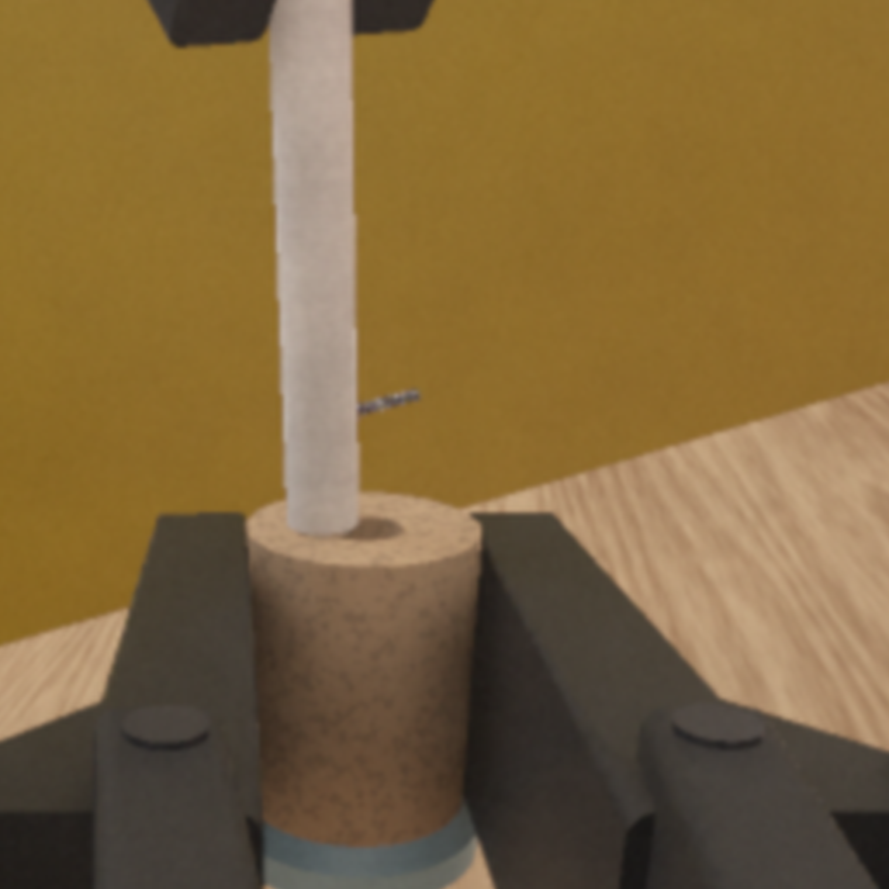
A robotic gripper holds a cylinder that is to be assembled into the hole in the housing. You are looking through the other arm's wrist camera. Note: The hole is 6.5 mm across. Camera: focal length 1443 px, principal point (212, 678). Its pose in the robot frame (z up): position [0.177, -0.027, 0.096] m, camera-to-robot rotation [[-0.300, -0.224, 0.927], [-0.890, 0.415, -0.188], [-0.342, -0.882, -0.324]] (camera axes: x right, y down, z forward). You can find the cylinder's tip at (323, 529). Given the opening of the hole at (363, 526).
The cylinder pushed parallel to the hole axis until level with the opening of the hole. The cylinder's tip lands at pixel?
(322, 532)

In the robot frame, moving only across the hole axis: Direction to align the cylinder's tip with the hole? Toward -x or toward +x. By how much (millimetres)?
+x, 0.4 mm

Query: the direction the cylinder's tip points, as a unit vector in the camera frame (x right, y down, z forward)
[0.06, 0.91, 0.42]

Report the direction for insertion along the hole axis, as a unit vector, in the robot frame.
[0.17, 0.29, -0.94]

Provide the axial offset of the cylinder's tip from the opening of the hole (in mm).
0.3 mm

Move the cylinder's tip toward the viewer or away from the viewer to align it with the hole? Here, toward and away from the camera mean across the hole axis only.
Away

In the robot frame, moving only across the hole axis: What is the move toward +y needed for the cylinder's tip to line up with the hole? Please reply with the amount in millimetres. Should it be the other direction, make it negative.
-3.4

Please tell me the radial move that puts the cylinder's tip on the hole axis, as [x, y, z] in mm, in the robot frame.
[0.4, -3.4, -1.0]

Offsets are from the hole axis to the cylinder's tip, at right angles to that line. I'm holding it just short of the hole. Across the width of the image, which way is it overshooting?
To the left.

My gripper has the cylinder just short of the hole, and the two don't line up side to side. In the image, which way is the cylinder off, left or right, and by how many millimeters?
Left, 3.1 mm

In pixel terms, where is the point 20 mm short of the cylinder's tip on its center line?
(316, 265)

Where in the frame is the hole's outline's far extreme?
(363, 514)

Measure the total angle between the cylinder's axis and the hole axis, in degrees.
3°
